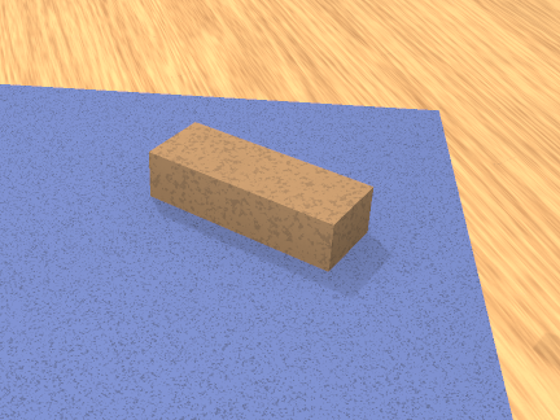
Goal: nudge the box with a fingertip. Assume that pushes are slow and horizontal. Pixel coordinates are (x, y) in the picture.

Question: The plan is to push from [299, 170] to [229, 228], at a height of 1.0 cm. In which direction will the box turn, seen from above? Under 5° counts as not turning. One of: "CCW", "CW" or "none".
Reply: CW
